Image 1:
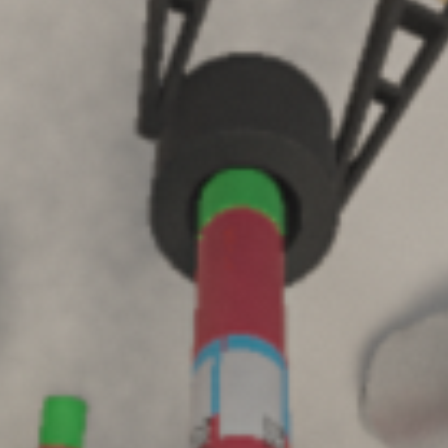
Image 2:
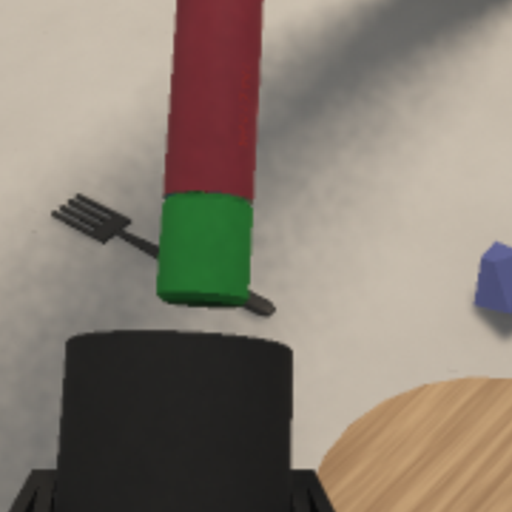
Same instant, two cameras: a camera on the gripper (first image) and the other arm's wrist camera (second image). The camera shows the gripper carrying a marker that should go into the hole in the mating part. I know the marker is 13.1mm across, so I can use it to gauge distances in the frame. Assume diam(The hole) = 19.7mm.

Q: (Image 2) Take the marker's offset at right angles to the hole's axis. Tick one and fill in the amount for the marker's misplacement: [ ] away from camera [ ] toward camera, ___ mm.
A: Toward camera, 5 mm
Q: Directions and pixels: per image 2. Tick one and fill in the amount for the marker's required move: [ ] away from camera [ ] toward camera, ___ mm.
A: Away from camera, 5 mm
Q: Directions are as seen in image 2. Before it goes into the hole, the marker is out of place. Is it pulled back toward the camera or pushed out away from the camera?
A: Pulled back
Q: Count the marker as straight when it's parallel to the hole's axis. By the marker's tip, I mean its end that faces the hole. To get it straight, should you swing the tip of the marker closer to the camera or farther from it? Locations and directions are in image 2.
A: closer
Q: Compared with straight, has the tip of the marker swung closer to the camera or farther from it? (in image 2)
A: farther
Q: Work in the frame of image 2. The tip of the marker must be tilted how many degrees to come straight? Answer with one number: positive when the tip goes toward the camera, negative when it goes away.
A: +3.8°
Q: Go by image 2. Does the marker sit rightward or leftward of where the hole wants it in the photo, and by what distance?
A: Rightward, 3 mm
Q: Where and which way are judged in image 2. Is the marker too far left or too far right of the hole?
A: right
